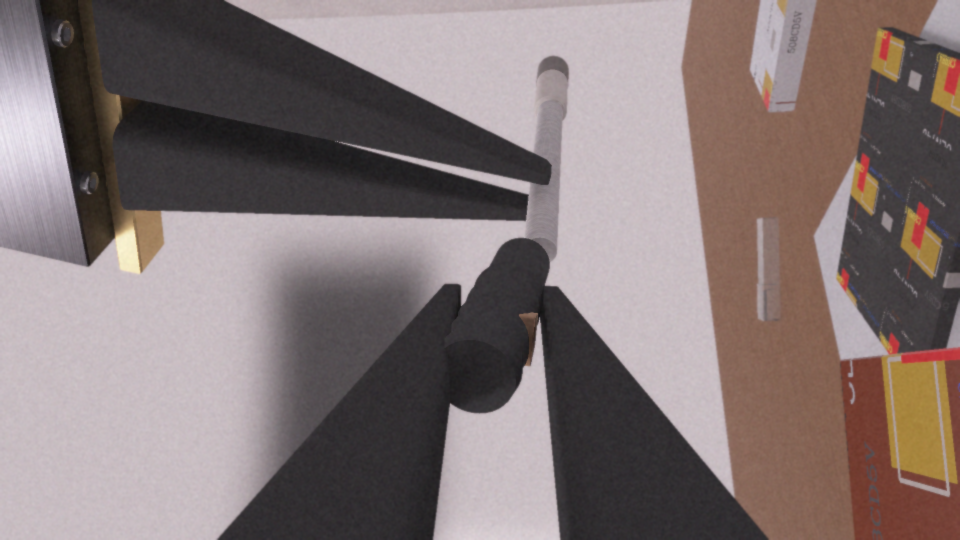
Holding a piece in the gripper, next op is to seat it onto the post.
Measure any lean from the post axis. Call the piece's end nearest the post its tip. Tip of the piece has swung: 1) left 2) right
2
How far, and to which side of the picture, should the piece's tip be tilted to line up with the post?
6° to the left
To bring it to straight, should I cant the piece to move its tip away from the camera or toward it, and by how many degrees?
Tip toward the camera, 16°
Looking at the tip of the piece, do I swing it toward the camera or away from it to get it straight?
Toward
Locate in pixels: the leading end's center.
(522, 263)
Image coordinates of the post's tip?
(540, 251)
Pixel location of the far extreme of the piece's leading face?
(519, 288)
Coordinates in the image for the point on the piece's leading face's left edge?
(494, 260)
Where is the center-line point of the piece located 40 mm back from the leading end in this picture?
(480, 362)
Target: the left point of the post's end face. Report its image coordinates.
(523, 250)
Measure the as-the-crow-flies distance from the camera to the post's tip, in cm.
14.0 cm
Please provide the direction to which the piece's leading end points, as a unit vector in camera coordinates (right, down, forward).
[0.21, -0.37, 0.91]
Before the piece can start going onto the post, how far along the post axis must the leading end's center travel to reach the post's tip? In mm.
4 mm
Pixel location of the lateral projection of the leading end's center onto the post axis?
(539, 263)
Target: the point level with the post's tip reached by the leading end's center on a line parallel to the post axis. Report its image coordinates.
(523, 251)
